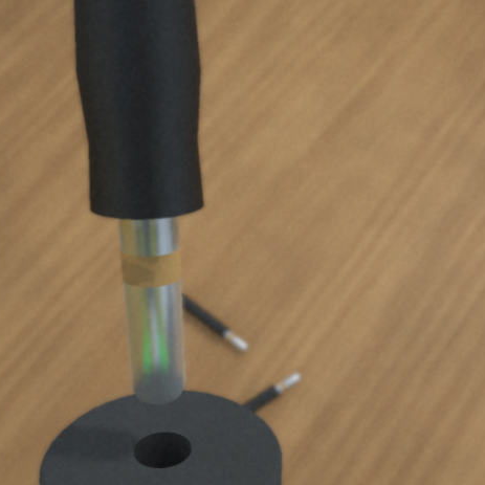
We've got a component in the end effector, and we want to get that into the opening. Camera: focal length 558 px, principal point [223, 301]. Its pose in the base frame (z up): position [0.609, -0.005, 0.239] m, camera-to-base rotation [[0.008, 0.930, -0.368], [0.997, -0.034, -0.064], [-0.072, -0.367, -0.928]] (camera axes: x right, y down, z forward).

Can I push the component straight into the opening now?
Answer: Yes. It's lined up and straight, so slide it straight in.
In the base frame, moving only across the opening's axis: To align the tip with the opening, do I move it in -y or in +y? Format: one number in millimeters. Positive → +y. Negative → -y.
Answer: 0
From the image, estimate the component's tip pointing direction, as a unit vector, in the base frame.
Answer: [0.72, -0.05, -0.69]
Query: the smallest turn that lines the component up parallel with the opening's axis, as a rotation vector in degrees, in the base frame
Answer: [0, 0, 0]
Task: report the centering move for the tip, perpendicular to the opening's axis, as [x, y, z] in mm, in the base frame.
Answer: [0.0, 0.0, 0.0]
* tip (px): [159, 392]
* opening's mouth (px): [162, 449]
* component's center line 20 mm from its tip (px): [140, 88]
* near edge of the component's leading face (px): [159, 404]
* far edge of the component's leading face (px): [158, 381]
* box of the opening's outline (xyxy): [133, 432, 191, 468]
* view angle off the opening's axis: 53.2°
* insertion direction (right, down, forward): [0.01, 0.93, 0.38]
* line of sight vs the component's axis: 58.8°
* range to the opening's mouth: 4.3 cm
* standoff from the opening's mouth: 5 mm
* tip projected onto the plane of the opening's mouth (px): [162, 449]
